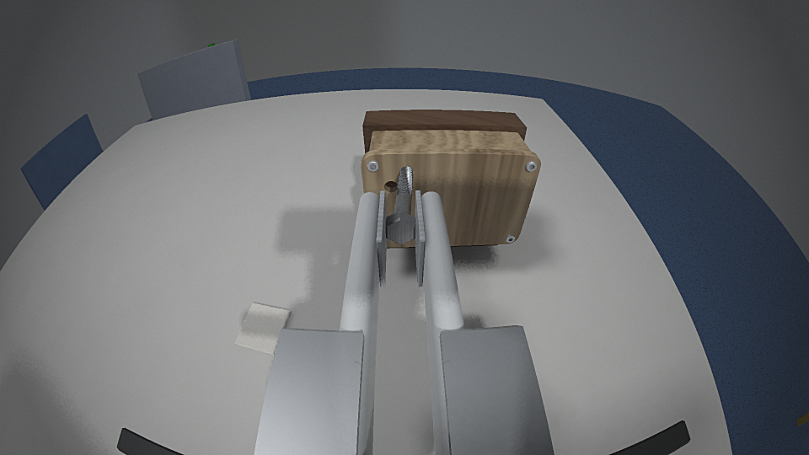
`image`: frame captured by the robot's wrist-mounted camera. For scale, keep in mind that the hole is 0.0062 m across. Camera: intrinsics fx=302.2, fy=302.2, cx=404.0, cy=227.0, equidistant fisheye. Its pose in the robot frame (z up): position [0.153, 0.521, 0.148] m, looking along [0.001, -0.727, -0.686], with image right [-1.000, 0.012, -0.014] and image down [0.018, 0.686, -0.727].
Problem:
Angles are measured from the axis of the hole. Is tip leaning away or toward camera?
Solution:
away
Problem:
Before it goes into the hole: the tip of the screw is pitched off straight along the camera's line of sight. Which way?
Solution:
Away from the lens
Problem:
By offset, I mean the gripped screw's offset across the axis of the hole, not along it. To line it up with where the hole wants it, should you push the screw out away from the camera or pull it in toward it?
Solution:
Push out
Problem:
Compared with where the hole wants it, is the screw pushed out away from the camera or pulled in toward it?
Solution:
Pulled in
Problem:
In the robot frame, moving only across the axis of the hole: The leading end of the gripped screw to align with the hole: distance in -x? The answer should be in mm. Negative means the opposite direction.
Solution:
-7
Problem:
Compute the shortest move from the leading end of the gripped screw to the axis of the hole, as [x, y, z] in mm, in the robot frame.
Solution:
[6.9, 0.0, -8.0]
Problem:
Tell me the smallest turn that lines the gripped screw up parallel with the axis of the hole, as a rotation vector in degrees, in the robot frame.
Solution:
[-7, 0, 4]
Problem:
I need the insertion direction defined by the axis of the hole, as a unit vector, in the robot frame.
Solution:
[0.00, -1.00, 0.00]
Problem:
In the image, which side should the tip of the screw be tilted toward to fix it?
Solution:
Left
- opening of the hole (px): (391, 186)
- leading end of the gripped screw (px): (406, 172)
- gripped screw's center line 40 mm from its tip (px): (400, 227)
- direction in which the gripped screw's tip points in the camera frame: [0.05, -0.59, 0.80]
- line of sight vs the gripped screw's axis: 26°
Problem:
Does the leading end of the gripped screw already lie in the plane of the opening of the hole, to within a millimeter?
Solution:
yes
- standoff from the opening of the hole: 1 mm
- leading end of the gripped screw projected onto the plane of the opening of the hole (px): (406, 171)
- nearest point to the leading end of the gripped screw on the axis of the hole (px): (391, 187)
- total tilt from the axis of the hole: 8°
